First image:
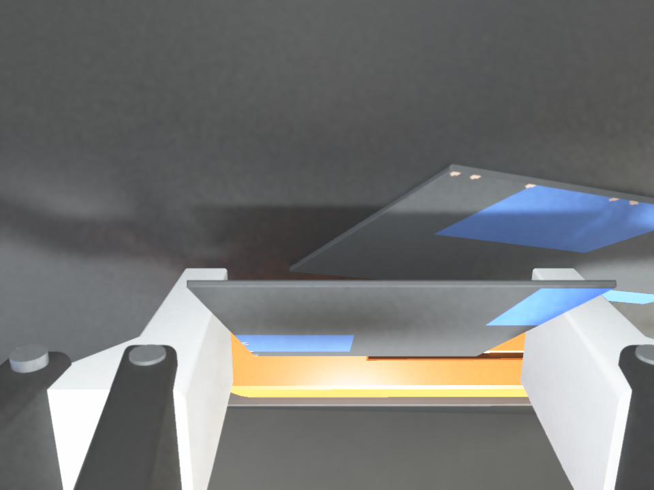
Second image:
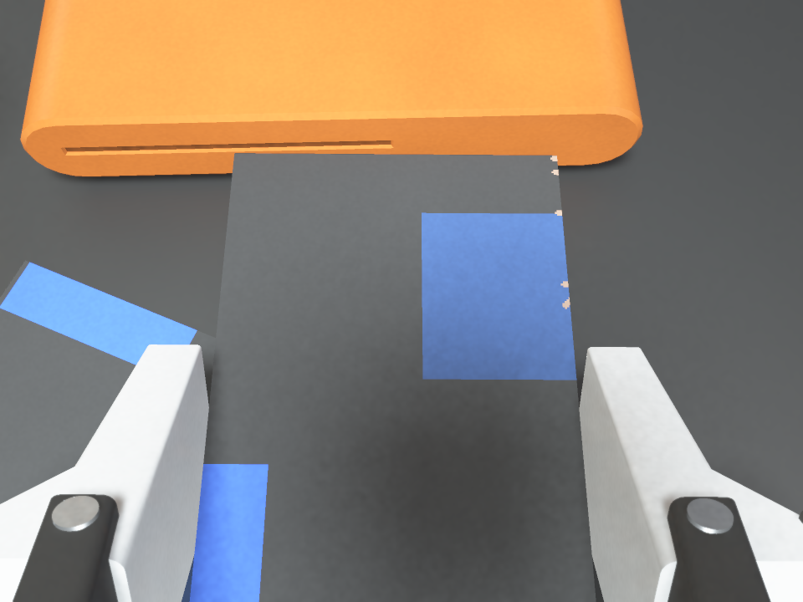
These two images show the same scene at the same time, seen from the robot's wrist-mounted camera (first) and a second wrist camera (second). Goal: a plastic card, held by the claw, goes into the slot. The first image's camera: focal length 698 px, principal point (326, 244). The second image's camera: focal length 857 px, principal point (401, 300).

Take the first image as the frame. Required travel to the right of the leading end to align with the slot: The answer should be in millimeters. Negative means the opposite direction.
+28.0

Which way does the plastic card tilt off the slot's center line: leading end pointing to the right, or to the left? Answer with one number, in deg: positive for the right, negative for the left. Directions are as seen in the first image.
-2

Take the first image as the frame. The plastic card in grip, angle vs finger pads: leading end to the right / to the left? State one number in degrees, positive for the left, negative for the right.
0
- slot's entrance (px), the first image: (479, 355)
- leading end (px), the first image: (365, 354)
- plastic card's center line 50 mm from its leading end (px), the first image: (380, 324)
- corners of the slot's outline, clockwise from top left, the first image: (371, 352), (587, 352), (587, 357), (371, 358)
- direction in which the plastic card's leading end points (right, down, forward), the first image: [0.00, 0.26, 0.97]
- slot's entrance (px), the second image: (229, 147)
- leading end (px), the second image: (395, 155)
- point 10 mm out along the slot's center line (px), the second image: (226, 199)
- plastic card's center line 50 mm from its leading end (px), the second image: (394, 446)
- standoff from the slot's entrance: 2.1 mm
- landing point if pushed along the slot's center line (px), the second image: (395, 144)
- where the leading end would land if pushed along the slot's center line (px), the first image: (365, 355)

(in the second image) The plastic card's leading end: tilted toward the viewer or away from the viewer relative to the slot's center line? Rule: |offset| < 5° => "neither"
neither
